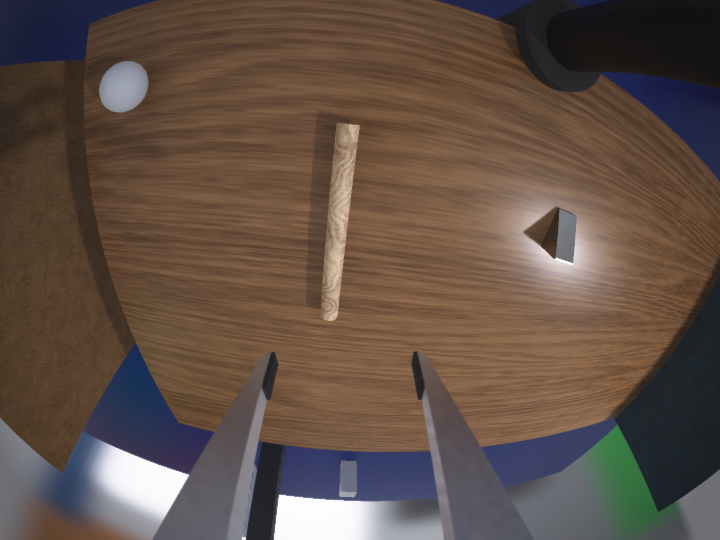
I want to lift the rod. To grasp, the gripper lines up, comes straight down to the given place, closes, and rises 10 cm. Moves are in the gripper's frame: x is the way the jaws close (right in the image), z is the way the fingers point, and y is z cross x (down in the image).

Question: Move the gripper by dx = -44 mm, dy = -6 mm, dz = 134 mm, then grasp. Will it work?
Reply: No.

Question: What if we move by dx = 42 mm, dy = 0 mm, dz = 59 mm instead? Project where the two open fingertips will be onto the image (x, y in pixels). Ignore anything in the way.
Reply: (360, 288) and (459, 286)

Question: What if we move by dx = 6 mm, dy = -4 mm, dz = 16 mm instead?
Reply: (292, 330) and (419, 328)

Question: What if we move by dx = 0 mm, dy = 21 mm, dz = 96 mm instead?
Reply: (306, 285) and (390, 284)

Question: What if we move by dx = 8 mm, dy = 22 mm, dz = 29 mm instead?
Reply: (305, 347) and (414, 345)
